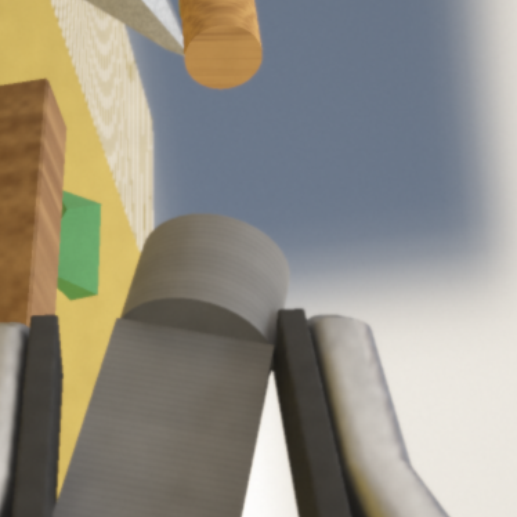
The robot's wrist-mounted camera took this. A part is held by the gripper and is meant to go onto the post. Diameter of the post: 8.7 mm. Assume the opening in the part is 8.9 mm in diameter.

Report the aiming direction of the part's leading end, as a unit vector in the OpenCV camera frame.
[0.21, -0.76, 0.62]

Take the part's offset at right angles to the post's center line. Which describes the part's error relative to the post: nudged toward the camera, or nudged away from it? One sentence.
It's nudged away from the camera.

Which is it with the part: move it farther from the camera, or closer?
Move it closer to the camera, 1 mm.

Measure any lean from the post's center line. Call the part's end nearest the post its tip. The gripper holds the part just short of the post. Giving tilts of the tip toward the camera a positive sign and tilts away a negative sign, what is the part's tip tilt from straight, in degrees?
-3°

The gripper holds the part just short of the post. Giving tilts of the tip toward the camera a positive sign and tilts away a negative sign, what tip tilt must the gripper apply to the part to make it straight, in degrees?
+3°

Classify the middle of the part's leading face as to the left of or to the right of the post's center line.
left

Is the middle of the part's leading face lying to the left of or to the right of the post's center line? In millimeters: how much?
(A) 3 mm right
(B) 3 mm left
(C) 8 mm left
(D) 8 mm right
B

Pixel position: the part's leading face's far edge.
(220, 315)

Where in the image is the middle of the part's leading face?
(215, 266)

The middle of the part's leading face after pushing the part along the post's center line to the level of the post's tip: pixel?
(197, 68)

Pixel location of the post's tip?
(223, 57)

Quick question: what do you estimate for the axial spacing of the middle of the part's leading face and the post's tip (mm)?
30 mm

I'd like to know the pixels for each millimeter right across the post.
9.0

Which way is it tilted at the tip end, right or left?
right

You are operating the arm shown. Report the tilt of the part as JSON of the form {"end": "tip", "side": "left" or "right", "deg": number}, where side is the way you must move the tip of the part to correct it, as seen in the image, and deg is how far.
{"end": "tip", "side": "left", "deg": 14}

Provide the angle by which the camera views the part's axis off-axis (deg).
48 degrees

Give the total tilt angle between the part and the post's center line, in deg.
15 degrees
